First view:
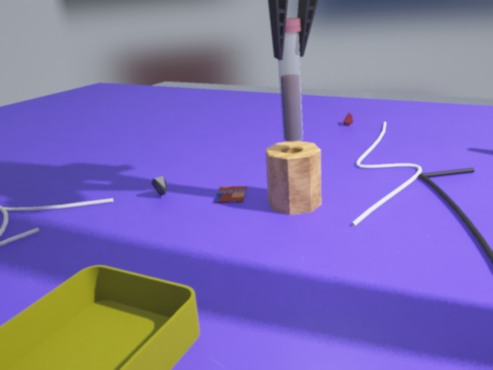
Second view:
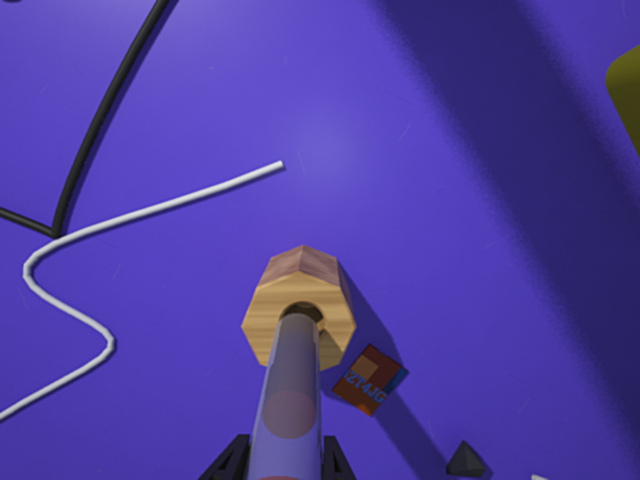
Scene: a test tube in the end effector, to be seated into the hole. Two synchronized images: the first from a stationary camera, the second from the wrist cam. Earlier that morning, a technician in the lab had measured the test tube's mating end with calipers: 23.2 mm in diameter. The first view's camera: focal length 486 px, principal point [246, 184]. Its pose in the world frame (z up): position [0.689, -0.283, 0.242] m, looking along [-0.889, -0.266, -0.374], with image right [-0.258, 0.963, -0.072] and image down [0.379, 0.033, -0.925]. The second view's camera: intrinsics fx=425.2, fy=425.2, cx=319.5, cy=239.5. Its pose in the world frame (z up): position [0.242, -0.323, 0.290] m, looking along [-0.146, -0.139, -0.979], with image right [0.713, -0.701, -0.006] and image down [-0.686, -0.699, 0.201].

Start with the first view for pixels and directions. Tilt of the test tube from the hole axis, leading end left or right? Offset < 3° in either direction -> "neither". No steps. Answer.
neither
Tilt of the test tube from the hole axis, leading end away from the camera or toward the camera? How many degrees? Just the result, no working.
Away, 1°
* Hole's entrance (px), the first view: [291, 149]
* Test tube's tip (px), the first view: [293, 139]
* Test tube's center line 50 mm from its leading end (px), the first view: [290, 95]
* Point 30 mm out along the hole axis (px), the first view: [290, 123]
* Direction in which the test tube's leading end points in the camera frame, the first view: [0.09, 0.92, 0.39]
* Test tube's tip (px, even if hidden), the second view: [296, 333]
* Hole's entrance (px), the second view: [303, 324]
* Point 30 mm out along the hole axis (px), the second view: [300, 349]
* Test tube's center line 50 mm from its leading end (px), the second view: [292, 383]
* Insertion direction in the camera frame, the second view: [0.01, -0.20, 0.98]
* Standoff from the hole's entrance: 11.2 mm
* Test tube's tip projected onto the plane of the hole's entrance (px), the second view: [298, 324]
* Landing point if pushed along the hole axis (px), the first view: [293, 149]
